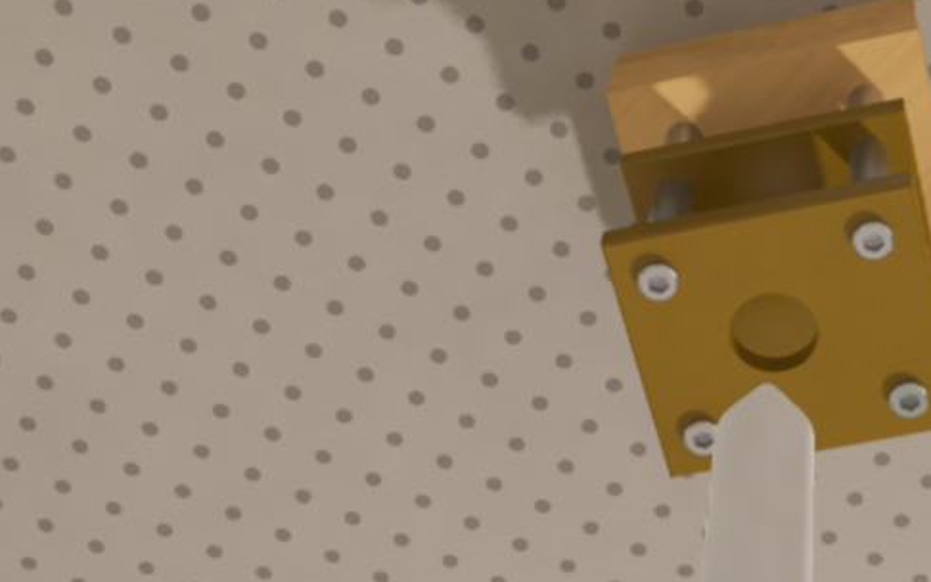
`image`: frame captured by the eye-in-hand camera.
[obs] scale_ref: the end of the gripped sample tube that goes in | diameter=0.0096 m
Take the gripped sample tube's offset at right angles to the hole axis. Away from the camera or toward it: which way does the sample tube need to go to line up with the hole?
away
